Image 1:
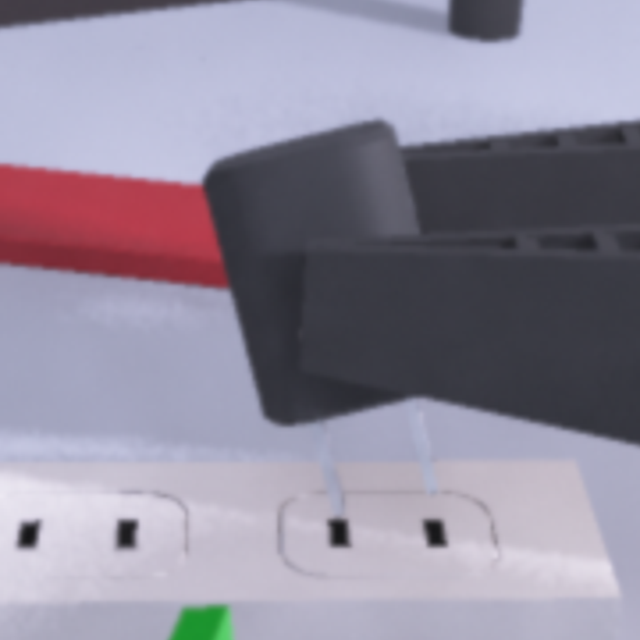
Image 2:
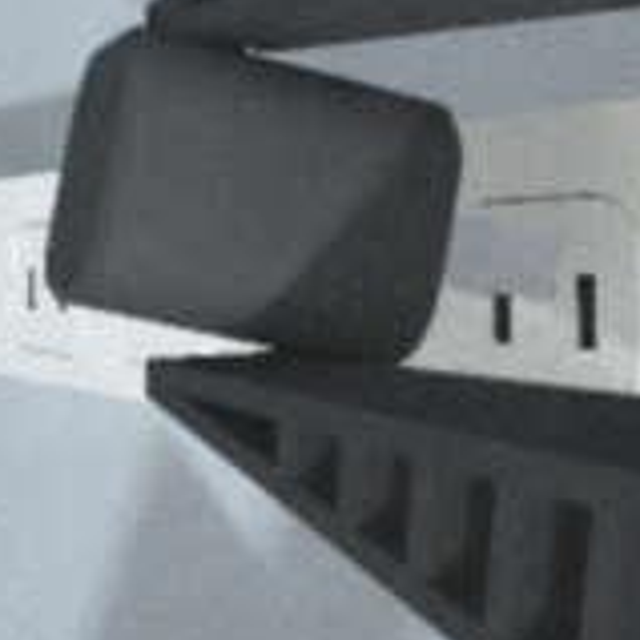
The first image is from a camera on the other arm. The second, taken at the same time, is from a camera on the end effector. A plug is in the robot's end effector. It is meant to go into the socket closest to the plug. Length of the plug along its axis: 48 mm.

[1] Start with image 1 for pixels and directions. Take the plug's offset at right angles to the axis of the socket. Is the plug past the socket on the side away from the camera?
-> Yes
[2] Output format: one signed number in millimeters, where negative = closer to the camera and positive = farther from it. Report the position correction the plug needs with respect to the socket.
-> -4.1
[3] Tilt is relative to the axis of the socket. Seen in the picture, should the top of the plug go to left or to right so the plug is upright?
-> right
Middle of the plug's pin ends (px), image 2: (526, 270)
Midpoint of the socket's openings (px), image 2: (543, 310)
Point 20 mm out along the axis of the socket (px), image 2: (399, 324)
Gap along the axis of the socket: 2.6 mm
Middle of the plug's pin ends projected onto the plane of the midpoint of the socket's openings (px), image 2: (543, 269)
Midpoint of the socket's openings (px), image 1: (387, 532)
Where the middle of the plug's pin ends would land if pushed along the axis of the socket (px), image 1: (385, 517)
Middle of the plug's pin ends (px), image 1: (386, 500)
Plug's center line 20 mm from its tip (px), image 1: (350, 357)
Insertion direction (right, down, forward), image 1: [-0.03, 0.87, 0.49]
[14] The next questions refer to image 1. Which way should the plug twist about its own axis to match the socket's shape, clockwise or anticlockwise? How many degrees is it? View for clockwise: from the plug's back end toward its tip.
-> 2 deg anticlockwise
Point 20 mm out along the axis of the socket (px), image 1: (392, 396)
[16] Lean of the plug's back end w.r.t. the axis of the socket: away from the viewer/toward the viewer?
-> Away
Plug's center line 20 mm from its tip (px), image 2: (356, 228)
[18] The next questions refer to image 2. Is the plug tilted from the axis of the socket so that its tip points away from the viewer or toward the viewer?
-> Toward
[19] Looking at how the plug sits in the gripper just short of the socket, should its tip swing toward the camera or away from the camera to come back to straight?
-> Its tip should swing 14° away from the camera.
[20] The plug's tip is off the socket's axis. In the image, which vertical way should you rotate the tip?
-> Up
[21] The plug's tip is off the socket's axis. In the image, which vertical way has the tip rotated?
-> Down
